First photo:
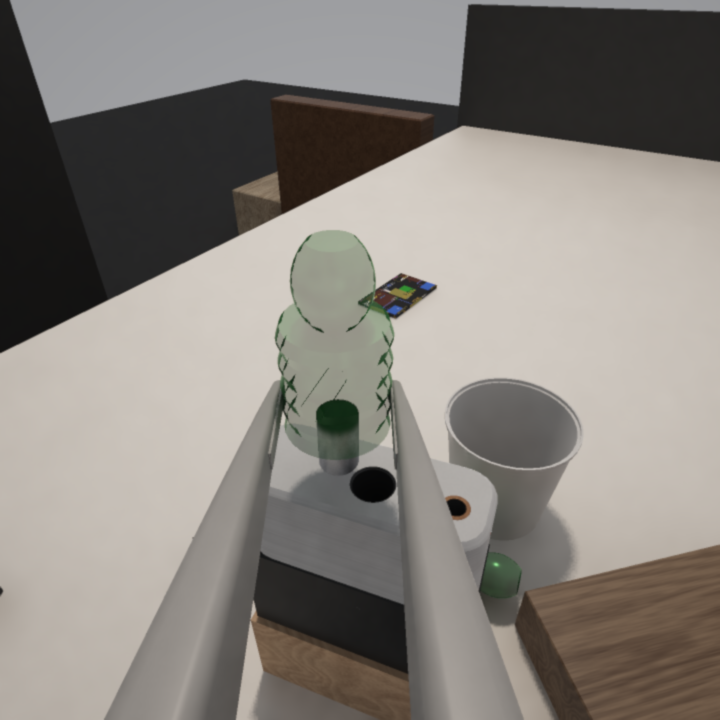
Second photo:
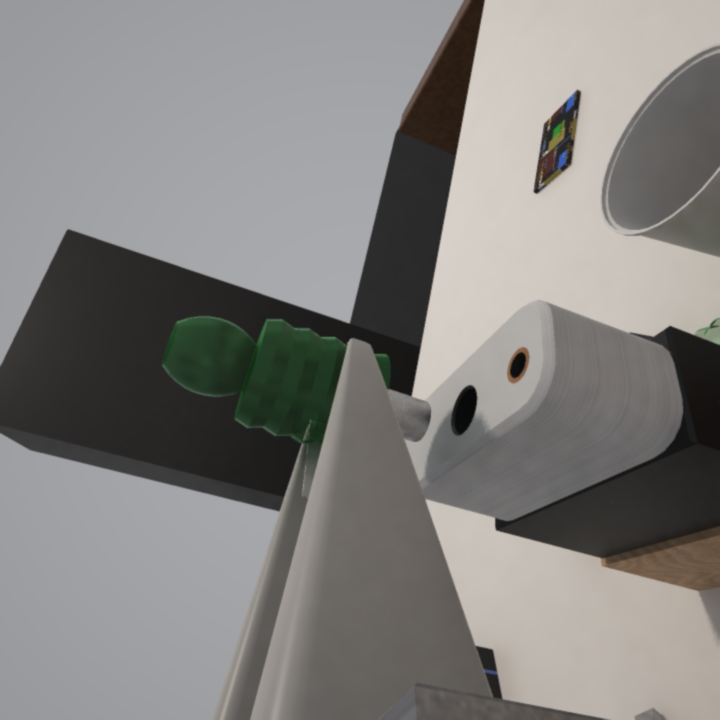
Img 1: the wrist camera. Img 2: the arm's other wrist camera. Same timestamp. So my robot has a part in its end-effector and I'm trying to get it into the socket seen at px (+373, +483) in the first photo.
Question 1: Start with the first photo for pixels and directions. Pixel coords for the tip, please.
(339, 461)
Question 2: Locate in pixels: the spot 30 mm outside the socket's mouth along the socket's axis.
(373, 414)
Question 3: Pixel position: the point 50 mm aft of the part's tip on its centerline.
(334, 328)
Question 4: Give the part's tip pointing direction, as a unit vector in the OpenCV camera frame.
[0.00, 0.80, 0.59]
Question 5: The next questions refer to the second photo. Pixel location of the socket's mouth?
(463, 410)
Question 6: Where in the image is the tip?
(421, 422)
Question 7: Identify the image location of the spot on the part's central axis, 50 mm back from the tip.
(258, 371)
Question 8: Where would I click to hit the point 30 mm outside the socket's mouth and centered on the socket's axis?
(366, 379)
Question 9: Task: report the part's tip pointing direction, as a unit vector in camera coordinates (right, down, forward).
[0.92, 0.31, 0.23]
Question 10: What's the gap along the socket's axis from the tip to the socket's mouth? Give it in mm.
7.8 mm
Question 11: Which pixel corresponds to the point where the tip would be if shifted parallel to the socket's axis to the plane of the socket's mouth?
(445, 429)
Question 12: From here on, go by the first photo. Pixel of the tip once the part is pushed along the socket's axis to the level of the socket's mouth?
(339, 477)
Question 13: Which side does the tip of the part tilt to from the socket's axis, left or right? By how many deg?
Left, 1°
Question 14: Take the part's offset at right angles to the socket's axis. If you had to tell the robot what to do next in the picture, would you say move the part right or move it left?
I'd say move it right.
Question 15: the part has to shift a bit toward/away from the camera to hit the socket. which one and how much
toward, 2.9 mm
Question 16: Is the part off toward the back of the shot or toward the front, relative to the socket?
Toward the back
